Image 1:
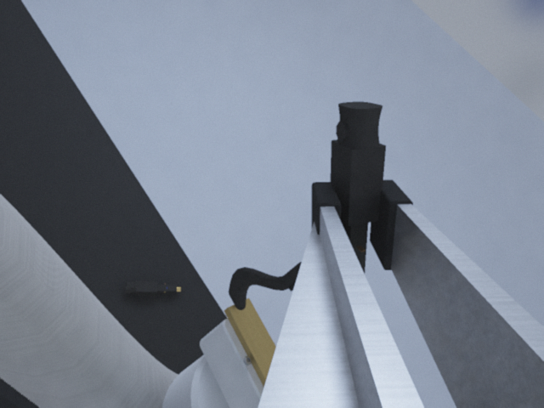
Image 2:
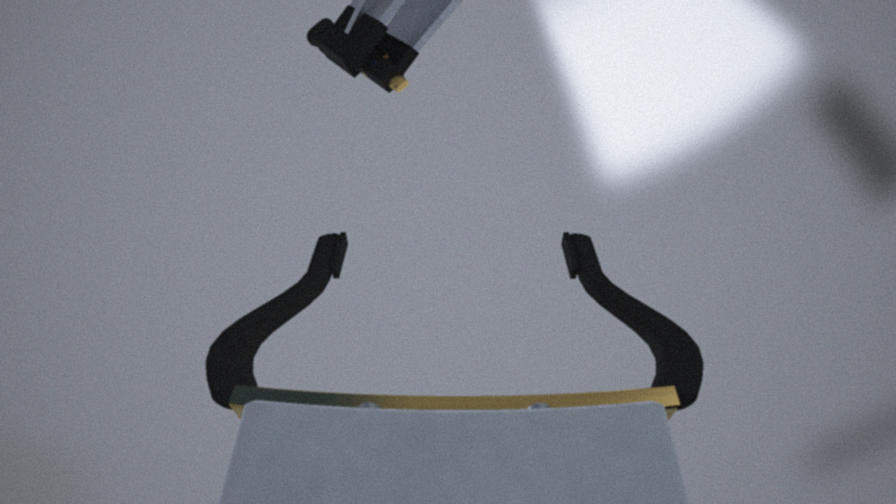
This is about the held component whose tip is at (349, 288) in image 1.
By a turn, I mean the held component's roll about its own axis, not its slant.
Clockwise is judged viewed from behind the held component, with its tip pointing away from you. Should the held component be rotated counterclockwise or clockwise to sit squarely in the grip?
clockwise

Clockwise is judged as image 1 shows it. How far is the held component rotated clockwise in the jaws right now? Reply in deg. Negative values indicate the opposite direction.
-18

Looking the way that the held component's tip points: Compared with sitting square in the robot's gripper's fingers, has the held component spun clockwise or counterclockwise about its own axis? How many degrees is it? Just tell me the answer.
counterclockwise, 18°

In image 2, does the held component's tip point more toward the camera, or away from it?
toward

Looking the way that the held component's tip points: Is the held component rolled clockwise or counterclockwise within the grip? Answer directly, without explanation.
counterclockwise
